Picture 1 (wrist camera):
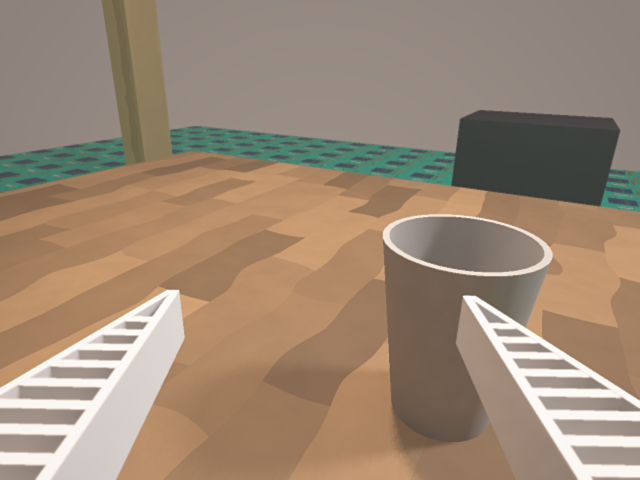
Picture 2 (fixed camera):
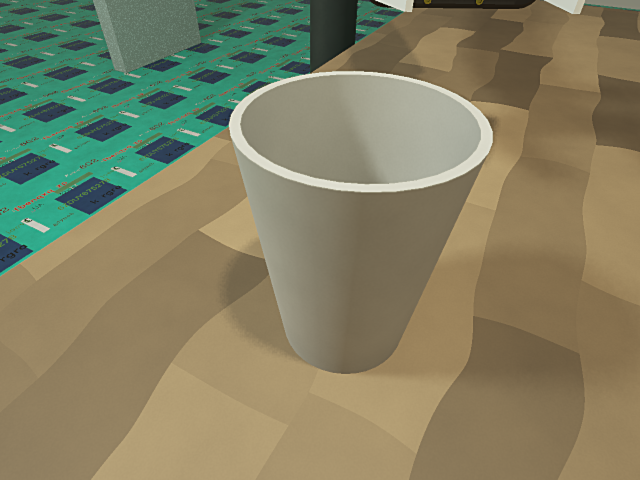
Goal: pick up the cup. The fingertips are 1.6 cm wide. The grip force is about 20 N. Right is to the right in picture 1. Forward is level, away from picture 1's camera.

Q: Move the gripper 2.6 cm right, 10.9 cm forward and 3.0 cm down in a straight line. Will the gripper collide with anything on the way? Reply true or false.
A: true
